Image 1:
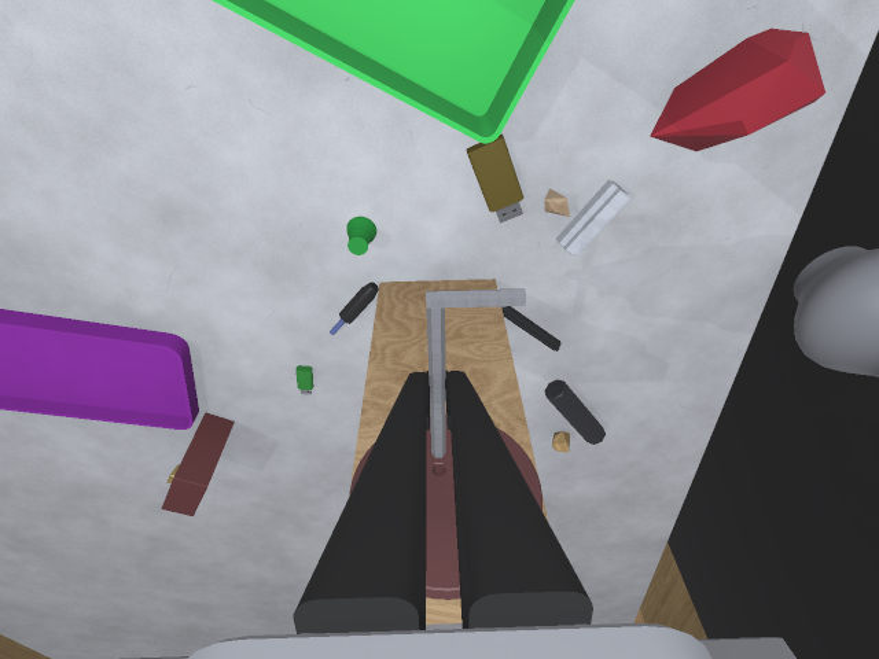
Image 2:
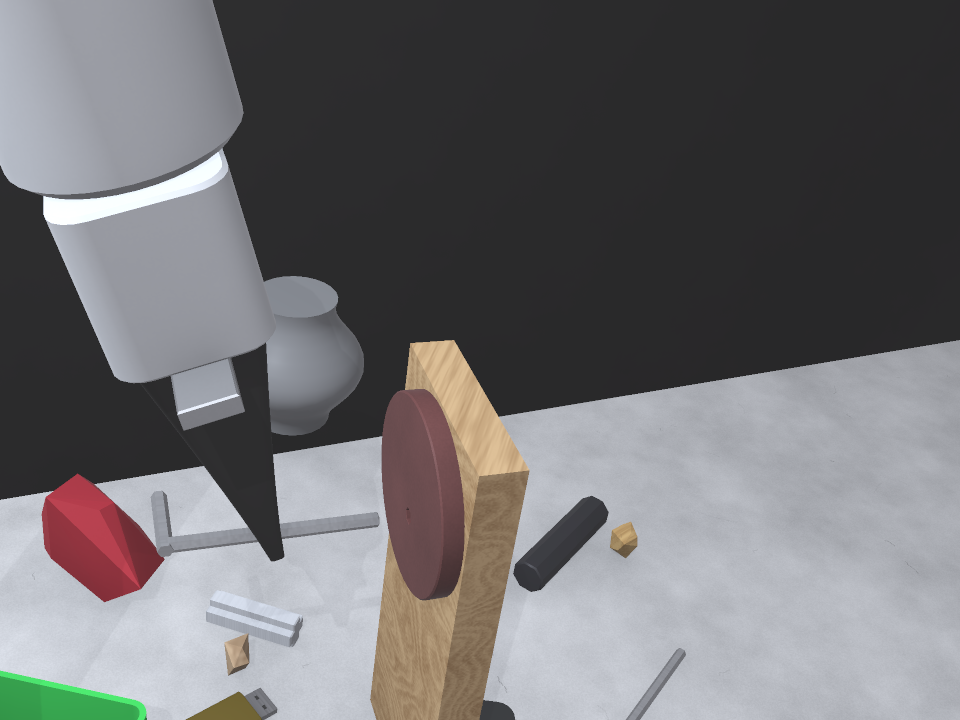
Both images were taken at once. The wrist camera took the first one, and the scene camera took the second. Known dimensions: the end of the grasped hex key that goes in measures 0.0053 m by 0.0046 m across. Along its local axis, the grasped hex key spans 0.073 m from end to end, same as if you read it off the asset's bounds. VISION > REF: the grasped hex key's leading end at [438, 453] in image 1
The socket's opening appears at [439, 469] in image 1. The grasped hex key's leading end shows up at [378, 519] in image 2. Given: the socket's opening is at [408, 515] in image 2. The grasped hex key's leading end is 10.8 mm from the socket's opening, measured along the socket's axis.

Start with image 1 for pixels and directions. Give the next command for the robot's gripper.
It's lined up and straight, so guide it straight in.
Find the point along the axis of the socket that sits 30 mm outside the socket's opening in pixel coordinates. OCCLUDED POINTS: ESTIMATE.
[437, 419]
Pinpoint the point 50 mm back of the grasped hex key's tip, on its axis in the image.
[436, 353]
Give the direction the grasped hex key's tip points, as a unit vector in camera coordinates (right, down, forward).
[0.01, 0.78, 0.63]
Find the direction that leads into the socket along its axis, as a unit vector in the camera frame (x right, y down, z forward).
[0.02, 0.78, 0.63]
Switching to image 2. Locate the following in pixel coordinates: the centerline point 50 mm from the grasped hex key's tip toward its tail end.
[229, 537]
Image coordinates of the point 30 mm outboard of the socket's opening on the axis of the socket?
[322, 526]
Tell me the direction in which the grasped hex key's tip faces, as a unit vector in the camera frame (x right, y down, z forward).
[0.94, -0.07, 0.33]
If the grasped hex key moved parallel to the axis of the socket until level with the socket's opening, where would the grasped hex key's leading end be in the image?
[408, 515]
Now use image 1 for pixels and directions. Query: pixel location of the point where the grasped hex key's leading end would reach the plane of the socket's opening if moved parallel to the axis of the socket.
[439, 470]
